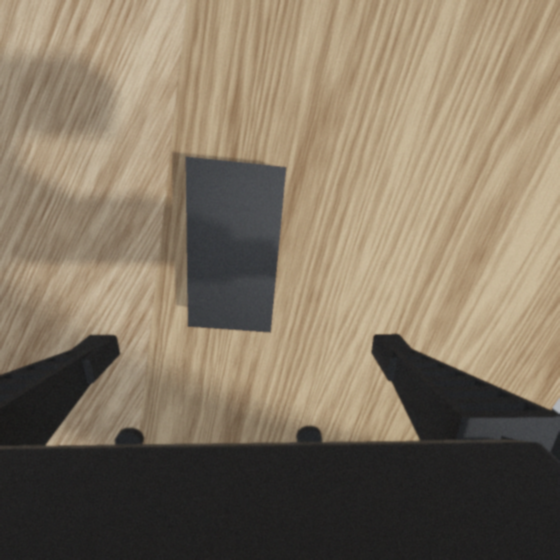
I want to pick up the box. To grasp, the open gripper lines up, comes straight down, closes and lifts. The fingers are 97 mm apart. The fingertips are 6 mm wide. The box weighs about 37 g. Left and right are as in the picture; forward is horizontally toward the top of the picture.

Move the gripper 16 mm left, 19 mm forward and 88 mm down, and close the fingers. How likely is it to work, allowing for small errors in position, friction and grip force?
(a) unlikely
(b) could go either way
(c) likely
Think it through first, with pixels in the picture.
Open fingertips: (161, 248) and (306, 249)
Their height above the table: 5 mm
Way in: clear.
The fingers overlap it by 22 mm from their tips.
Width at the pads: 53 mm
Once gripped, the pads press on it about 5° from head-on.
Weight: about 37 g
Center of mass: (235, 249), 2 mm horizontally from the middle of where it's gripped
The pads can hold that.
Answer: c

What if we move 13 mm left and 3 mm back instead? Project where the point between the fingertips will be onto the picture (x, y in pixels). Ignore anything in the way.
(212, 350)

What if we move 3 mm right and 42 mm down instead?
(260, 301)

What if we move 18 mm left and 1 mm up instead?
(199, 347)

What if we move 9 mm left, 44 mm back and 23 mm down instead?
(236, 394)
